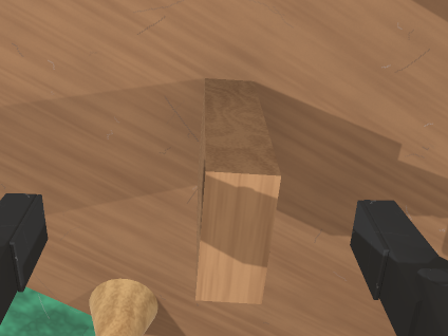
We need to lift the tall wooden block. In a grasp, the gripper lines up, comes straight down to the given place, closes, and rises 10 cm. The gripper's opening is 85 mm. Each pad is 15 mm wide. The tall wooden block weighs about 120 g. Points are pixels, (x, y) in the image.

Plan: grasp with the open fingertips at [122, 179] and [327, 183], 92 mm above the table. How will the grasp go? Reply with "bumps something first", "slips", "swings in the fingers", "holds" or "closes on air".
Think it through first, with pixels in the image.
Way in: clear.
The fingers overlap it by 17 mm from their tips.
Width at the pads: 29 mm
Once gripped, the pads press on it head-on.
Weight: about 120 g
Center of mass: [228, 174], 18 mm horizontally from the middle of where it's gripped
The pads can hold that.
Answer: holds
